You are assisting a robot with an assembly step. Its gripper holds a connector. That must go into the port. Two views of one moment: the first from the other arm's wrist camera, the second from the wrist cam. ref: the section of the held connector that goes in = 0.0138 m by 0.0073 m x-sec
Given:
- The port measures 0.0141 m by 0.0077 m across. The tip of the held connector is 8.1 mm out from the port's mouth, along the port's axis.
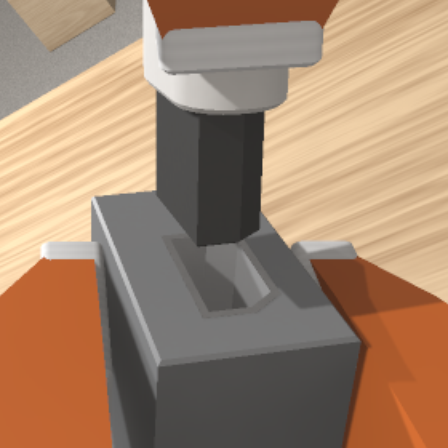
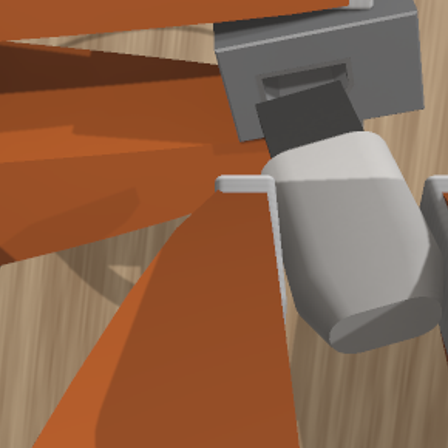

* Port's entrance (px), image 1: [221, 269]
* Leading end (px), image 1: [207, 216]
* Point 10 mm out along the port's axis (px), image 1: [227, 192]
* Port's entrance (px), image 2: [306, 88]
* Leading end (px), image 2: [300, 108]
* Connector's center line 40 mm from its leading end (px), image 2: [381, 314]
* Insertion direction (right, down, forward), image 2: [-0.02, -0.61, 0.79]
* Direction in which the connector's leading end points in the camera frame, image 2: [-0.15, -0.58, 0.80]
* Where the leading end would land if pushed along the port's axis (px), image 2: [295, 78]
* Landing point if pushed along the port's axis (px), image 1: [203, 279]
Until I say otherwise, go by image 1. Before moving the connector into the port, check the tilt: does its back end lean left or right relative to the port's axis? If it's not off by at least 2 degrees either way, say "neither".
Left
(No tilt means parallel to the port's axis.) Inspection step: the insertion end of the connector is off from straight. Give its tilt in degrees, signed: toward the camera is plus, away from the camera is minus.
7°
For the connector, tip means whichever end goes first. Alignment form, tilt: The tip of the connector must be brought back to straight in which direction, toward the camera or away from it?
The tip must be brought back 7° away from the camera.
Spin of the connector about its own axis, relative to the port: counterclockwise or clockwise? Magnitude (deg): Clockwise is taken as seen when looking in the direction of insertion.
Counterclockwise, 1 degree
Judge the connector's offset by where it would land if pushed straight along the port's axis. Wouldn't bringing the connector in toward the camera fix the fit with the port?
No
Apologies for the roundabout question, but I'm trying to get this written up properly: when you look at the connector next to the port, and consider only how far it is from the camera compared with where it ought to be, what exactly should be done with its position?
Move it farther from the camera
